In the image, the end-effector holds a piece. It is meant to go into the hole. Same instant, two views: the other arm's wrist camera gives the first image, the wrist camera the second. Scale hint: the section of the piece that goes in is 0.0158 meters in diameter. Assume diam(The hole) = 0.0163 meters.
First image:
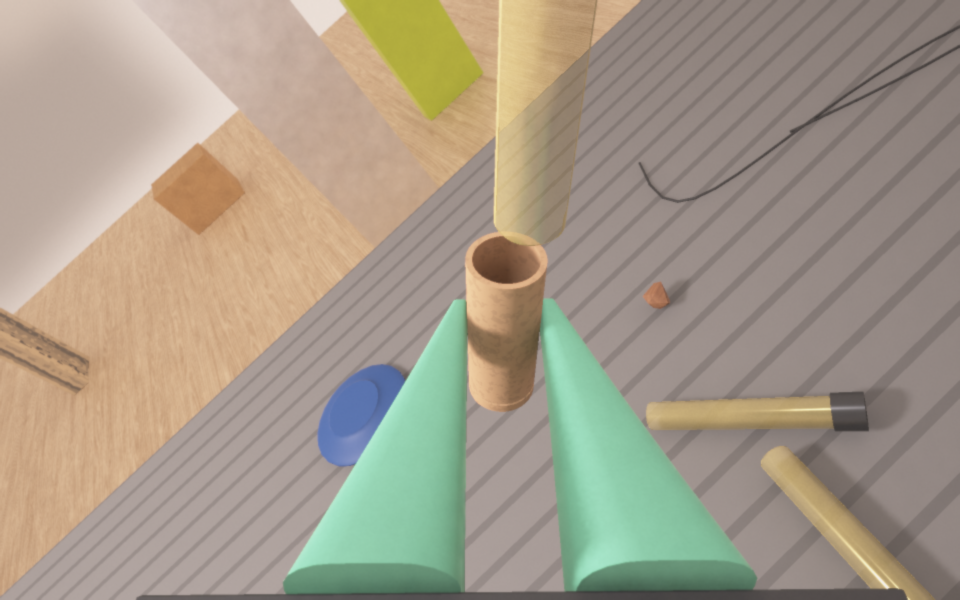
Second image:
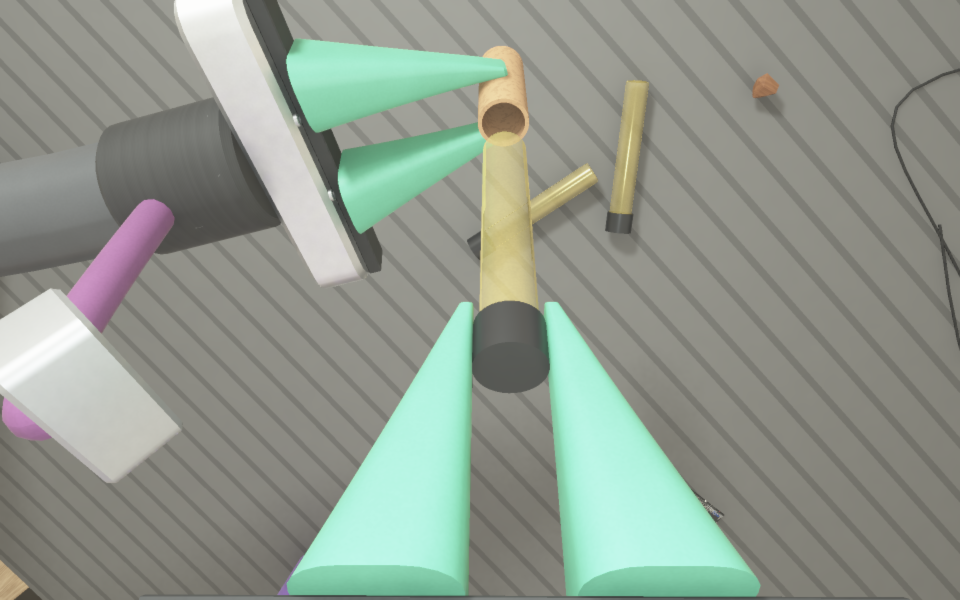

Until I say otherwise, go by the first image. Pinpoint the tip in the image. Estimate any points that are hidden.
(529, 223)
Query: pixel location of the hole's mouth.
(506, 259)
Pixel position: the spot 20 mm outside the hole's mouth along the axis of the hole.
(509, 191)
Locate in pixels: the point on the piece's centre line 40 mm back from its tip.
(544, 48)
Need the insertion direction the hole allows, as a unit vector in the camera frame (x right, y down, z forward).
[0.00, 0.67, 0.74]
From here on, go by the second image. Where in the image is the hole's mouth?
(503, 123)
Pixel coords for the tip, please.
(504, 149)
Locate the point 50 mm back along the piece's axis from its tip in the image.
(506, 231)
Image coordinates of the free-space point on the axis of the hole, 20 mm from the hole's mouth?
(504, 149)
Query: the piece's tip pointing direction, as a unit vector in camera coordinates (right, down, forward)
[0.02, -0.68, 0.73]
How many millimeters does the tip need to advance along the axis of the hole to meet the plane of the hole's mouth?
11.6 mm
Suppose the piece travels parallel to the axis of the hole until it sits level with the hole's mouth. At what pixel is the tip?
(503, 134)
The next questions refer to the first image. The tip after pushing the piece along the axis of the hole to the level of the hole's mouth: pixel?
(526, 261)
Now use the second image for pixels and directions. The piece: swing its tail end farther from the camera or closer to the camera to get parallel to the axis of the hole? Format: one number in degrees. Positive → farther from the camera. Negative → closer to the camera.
0
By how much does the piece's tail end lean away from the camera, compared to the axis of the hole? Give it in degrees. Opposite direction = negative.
0
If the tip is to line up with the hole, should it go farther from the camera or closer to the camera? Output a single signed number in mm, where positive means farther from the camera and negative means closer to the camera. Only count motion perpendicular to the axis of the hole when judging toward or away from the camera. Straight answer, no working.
-4.8
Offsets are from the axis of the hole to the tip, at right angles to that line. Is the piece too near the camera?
No
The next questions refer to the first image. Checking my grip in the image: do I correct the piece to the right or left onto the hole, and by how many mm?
Left, 4.8 mm
